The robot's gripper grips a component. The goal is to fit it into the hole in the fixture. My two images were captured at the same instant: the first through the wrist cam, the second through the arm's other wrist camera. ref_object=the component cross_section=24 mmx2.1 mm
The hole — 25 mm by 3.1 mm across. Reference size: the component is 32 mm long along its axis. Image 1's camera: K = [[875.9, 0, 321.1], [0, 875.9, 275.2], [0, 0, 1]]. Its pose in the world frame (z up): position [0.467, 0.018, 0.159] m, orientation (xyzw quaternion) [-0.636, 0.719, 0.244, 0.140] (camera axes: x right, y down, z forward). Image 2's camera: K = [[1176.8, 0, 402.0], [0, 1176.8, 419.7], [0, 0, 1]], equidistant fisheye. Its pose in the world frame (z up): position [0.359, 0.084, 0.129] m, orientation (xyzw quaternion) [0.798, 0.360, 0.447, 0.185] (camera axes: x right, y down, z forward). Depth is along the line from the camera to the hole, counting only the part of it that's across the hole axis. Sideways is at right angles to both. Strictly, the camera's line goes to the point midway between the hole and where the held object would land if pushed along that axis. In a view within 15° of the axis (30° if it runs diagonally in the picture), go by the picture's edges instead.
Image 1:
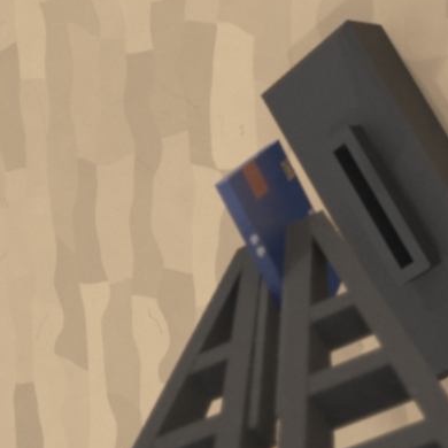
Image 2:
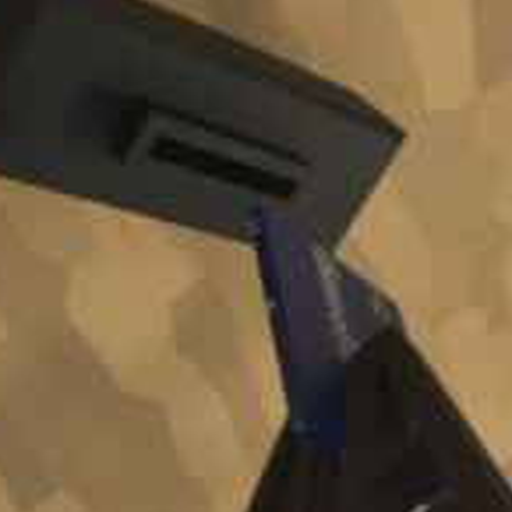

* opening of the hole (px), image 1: (372,205)
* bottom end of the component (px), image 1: (307,209)
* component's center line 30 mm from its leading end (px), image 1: (268,262)
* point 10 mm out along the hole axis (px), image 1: (345,212)
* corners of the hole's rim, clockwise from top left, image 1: (332,151), (344,142), (414,261), (401,270)
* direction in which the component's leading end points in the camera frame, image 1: [0.15, -0.30, 0.94]
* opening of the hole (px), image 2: (227,169)
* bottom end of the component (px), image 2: (325,259)
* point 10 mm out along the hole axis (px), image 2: (267,209)
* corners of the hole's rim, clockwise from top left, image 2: (157,133), (301,182), (289,202), (145,155)
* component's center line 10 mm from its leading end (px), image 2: (341,318)
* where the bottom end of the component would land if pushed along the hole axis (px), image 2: (238,173)
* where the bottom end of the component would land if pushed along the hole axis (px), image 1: (367,196)

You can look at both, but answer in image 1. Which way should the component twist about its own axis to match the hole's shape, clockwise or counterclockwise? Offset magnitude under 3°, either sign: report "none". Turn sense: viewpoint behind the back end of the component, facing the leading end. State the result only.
counterclockwise

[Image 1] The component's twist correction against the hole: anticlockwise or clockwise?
The twist correction is anticlockwise.

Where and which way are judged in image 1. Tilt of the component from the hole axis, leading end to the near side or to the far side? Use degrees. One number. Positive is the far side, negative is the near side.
+20

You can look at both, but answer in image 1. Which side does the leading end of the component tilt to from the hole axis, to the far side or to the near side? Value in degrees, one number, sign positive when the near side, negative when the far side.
-20

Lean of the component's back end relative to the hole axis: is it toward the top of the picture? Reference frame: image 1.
no

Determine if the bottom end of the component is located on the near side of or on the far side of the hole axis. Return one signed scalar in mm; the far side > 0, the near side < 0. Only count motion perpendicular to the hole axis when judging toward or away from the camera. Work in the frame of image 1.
+0.7
